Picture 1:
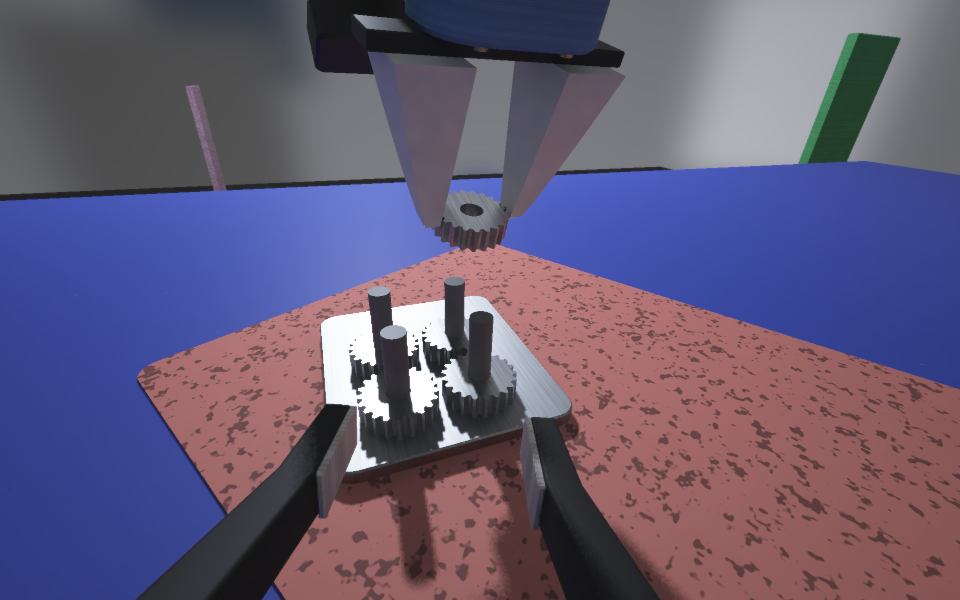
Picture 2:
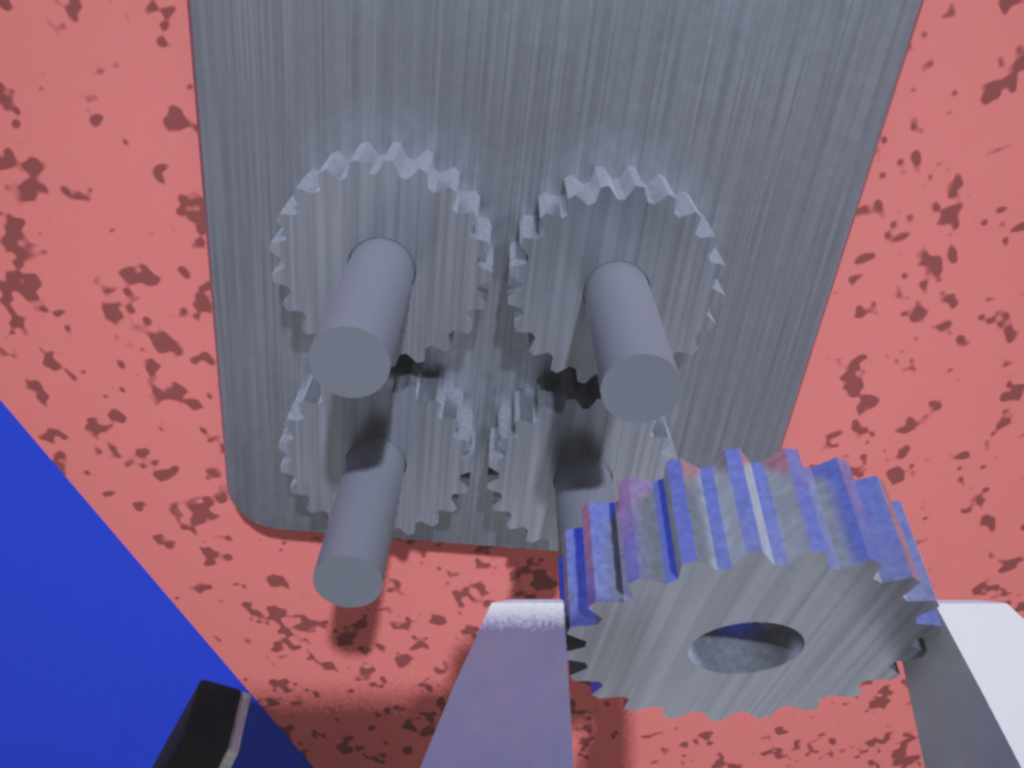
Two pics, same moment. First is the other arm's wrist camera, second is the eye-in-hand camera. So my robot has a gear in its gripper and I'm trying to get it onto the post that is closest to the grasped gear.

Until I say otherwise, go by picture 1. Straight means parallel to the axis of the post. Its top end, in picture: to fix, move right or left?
left
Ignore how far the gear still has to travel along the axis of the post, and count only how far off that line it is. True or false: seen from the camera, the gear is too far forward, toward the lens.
True
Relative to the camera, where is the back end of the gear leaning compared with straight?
Toward the camera
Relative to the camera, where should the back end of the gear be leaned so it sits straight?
Away from the camera
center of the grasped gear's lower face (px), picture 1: x=468, y=229
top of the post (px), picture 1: x=454, y=281
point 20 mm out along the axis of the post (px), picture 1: x=454, y=246
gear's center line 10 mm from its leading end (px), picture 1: x=471, y=212
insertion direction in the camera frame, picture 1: [-0.03, 0.88, 0.47]
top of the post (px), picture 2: x=640, y=389
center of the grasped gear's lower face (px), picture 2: x=727, y=552
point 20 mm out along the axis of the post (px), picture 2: x=662, y=475
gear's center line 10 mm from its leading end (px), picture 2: x=743, y=637
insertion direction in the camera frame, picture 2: [0.00, -0.50, 0.86]
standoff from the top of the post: 29 mm
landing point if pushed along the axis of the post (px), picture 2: x=682, y=411
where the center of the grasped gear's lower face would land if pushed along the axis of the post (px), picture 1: x=467, y=281
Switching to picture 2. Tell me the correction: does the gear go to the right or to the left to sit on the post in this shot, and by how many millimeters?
To the left, 5 millimeters
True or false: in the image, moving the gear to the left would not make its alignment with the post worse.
True
